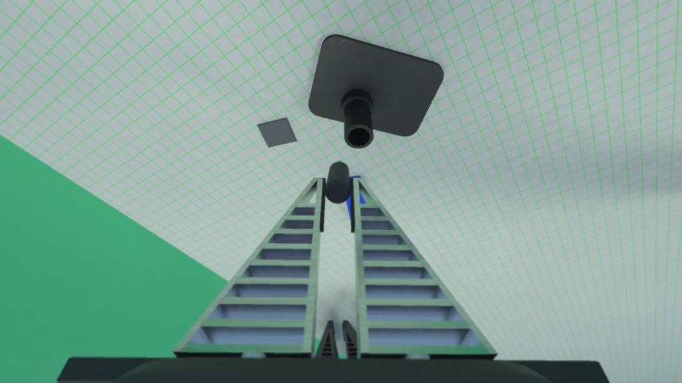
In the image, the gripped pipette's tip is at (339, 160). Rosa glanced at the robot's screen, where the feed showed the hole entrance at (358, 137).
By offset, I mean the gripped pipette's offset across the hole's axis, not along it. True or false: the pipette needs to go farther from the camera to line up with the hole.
False
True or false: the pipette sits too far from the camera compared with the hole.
True
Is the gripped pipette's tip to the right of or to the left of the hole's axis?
left
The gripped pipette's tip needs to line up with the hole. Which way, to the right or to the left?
right
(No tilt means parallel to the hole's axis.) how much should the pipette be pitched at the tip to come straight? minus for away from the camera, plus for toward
+28.4°
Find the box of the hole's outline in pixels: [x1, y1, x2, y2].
[348, 128, 369, 146]
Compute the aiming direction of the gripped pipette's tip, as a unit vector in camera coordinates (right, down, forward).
[0.01, -0.26, 0.97]
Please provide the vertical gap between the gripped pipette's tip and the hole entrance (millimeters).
12 mm
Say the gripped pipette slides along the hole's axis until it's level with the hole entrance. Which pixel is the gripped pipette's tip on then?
(339, 148)
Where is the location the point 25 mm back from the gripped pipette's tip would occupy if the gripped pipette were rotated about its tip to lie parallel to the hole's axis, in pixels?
(339, 191)
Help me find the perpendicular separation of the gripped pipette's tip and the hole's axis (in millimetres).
13 mm
